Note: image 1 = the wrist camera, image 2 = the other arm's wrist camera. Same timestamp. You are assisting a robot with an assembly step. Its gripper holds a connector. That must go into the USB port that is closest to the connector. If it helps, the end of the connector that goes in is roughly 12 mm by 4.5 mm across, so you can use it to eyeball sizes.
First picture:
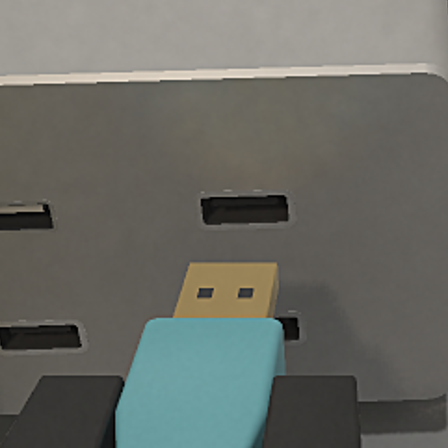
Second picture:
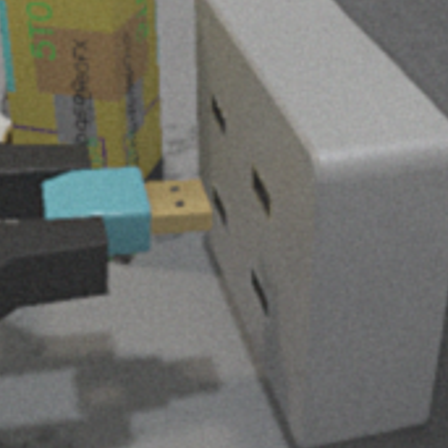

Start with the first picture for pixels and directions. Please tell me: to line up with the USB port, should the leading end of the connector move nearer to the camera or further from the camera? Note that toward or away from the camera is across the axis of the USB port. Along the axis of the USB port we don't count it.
nearer
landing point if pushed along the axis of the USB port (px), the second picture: (261,196)
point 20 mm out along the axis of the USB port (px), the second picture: (160,206)
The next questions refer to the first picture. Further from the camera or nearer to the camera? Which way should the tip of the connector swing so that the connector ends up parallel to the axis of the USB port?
nearer
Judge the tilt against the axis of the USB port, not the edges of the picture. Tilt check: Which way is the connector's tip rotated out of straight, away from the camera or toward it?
The tip is rotated 3° away from the camera.
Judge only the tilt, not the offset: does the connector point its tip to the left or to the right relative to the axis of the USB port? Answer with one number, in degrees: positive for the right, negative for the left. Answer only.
2
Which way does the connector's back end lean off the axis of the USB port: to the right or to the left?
left
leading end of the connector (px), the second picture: (205,204)
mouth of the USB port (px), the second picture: (261,191)
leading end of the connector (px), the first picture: (234,274)
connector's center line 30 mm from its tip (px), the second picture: (50,215)
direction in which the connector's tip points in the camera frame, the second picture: [0.98, -0.07, 0.20]
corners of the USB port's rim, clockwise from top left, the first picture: (200,197), (286,194), (289,222), (203,225)
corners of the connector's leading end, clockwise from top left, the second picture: (200,178), (212,211), (211,231), (199,197)
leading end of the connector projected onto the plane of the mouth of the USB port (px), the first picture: (245,215)
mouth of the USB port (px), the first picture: (245,210)
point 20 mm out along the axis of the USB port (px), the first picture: (223,322)
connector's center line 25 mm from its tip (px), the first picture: (193,440)
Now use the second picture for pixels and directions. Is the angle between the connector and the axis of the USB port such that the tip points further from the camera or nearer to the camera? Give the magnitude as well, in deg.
further, 1°
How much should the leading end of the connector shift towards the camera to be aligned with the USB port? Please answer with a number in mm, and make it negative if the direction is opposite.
1
